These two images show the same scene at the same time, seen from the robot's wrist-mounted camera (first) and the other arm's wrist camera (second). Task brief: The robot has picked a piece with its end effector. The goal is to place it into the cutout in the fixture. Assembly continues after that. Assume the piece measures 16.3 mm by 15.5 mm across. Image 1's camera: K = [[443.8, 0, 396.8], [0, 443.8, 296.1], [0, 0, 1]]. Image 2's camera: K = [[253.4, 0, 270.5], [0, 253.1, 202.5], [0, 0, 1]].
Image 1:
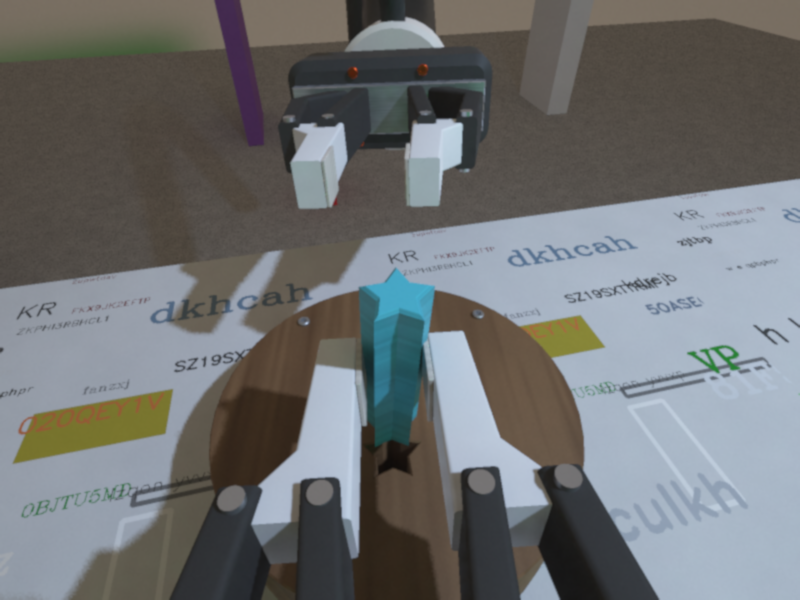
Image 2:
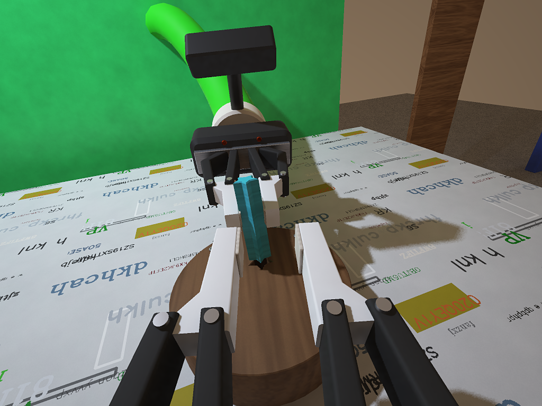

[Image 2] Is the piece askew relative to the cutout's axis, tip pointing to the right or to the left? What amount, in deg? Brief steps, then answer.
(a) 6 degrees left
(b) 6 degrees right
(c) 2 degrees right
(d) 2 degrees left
Tip at (260, 256)
50 mm back along its center line: (248, 195)
If it were straight, that would be at (251, 198)
The difference has a component of 2.8 px to the left
At about 1.55 px/mm, that's 2.8 / 1.55 = 1.8 mm
Its top leans asin(1.8 / 50) = 2° that way, so its tip points to the right
Answer: c
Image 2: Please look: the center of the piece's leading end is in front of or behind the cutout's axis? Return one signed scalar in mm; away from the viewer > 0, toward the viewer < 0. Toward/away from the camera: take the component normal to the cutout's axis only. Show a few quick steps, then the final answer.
Image 2: tip at (260, 256), cutout at (260, 260)
Image 1: tip at (390, 425), cutout at (391, 451)
Let g be the gap along the axis, d the offset away from image 2's camera, and s the offset to the right in image 2
s ≈ 0.1 mm
In image 2 it looks 2.8 mm out along the axis: 0.73 g + 0.68 d = 2.8
In image 1 it looks 7.7 mm out along the axis: 0.48 g - 0.88 d - 0.01 s = 7.7
Solving: g = 7.9 mm, d = -4.4 mm
Answer: -4.4
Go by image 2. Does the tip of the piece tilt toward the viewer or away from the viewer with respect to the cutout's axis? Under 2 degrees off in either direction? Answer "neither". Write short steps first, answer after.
If it were straight, the piece would be seen about 48° from end-on
It's seen about 54° from end-on
Its top leans 54 - 48 = 6° away from the viewer, so its tip points toward the viewer
Answer: Toward
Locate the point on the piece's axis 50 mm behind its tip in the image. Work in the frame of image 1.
(396, 326)
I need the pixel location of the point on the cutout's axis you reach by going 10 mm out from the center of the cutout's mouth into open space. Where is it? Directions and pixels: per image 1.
(391, 434)
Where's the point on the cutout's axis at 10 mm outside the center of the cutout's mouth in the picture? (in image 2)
(259, 250)
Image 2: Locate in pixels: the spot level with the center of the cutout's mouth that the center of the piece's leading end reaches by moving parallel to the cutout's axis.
(261, 264)
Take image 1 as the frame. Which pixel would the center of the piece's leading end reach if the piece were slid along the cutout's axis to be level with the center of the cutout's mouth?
(391, 439)
